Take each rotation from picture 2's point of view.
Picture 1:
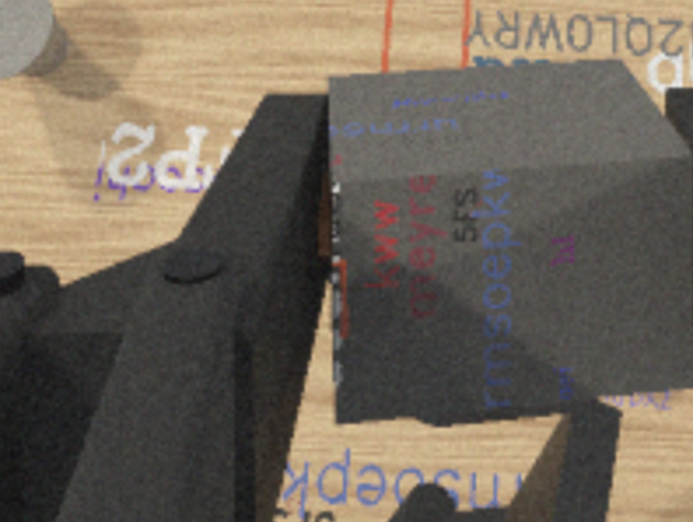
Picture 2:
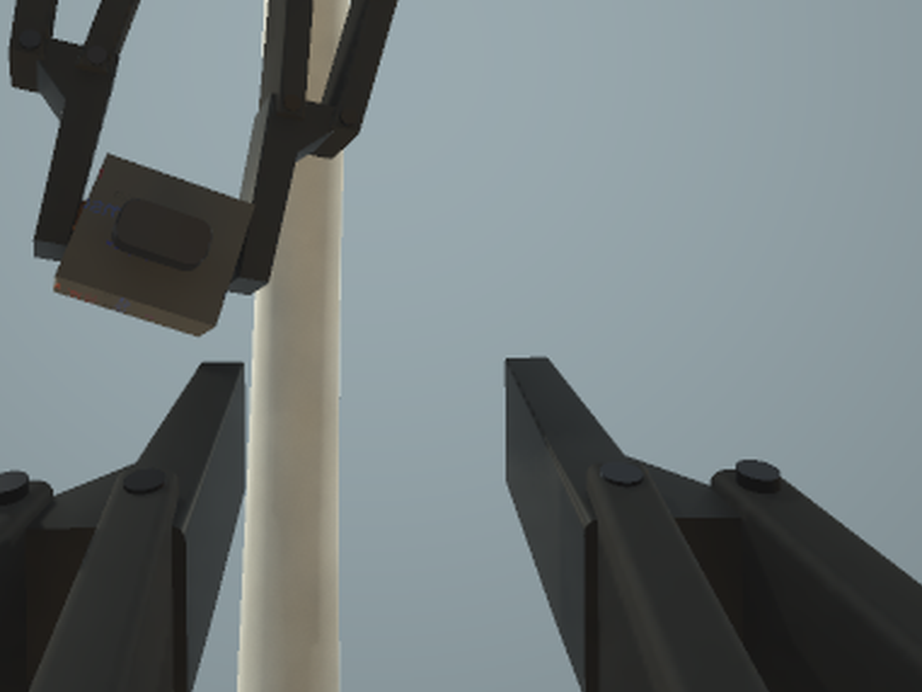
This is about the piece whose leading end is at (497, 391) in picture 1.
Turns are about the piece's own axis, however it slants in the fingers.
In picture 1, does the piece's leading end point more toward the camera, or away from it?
away
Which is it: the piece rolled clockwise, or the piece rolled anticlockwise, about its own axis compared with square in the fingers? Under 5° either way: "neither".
clockwise
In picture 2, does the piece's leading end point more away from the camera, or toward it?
toward
